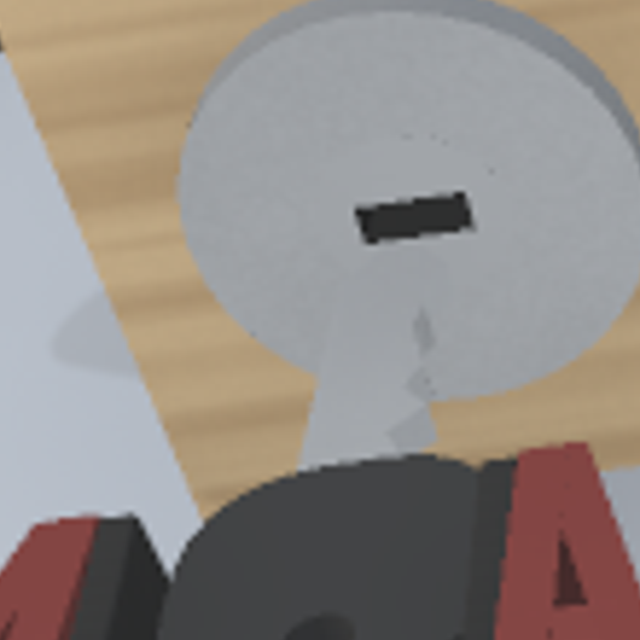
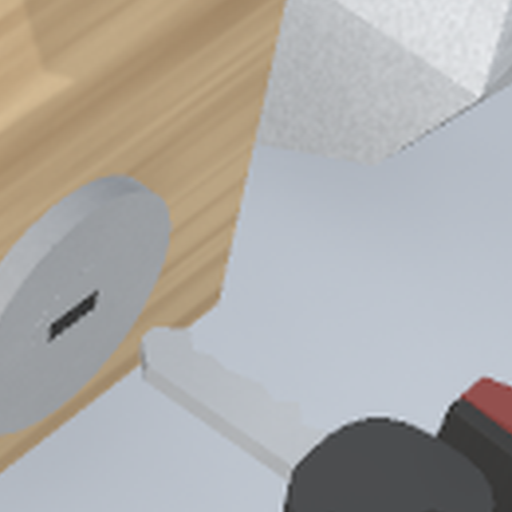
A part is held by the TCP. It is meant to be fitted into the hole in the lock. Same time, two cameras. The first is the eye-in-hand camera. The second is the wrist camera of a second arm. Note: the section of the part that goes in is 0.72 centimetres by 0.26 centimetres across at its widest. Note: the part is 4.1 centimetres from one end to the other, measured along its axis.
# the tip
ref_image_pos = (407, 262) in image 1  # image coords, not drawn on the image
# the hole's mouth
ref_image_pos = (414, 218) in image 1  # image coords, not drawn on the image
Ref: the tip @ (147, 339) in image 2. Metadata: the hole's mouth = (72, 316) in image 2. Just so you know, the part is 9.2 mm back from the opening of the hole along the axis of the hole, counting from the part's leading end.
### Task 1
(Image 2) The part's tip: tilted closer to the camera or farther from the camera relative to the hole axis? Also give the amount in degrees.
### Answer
farther, 1°
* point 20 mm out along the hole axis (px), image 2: (213, 419)
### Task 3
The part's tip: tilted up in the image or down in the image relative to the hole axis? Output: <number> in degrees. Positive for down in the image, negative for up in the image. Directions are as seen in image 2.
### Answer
1
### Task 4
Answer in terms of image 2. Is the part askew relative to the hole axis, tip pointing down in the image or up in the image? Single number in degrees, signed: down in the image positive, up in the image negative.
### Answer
1
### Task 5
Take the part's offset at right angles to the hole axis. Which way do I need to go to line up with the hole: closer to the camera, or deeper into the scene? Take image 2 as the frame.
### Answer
Deeper into the scene.
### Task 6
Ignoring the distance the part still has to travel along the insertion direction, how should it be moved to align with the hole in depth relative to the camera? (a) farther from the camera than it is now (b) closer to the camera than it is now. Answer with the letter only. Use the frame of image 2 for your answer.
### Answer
a
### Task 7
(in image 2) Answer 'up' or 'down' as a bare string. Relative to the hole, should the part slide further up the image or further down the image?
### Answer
down
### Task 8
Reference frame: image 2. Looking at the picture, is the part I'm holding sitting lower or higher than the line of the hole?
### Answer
higher
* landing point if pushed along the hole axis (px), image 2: (83, 292)
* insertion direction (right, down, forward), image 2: [-0.67, -0.58, 0.46]
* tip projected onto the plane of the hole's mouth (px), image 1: (421, 181)
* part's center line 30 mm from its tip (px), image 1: (346, 573)
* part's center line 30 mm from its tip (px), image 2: (373, 496)
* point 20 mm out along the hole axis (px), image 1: (381, 405)
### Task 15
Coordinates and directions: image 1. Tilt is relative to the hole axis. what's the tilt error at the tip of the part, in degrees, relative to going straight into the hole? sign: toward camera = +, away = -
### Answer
-2°
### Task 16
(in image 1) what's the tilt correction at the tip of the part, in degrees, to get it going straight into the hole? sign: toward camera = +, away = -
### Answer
+2°
